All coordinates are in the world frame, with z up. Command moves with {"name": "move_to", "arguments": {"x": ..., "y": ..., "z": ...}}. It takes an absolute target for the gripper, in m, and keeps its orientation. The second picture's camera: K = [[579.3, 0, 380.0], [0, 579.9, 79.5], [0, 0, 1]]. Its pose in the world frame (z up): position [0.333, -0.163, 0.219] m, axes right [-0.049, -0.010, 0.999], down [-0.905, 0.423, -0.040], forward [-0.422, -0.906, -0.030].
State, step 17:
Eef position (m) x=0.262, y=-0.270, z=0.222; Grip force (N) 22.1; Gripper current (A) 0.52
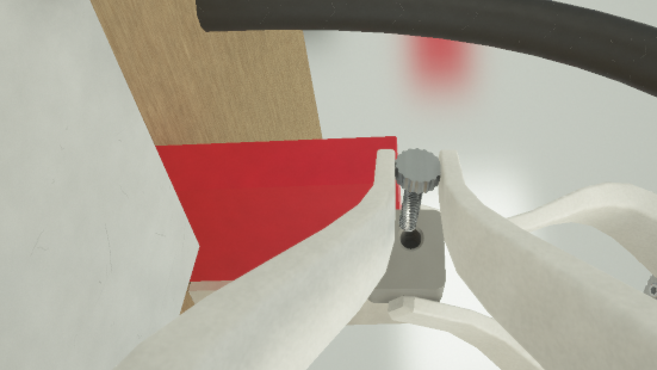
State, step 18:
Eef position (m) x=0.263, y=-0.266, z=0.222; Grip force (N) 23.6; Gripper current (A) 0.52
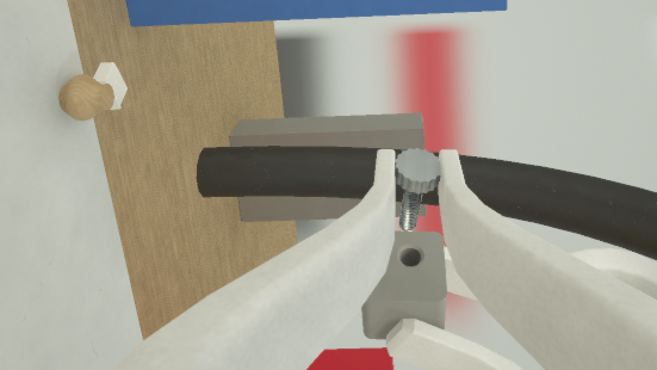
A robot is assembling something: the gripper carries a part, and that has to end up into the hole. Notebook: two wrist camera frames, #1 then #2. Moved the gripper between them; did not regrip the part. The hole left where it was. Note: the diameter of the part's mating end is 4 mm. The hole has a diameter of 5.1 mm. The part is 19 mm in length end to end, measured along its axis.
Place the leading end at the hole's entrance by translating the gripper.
{"name": "move_to", "arguments": {"x": 0.251, "y": -0.269, "z": 0.223}}
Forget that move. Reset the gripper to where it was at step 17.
{"name": "move_to", "arguments": {"x": 0.262, "y": -0.270, "z": 0.222}}
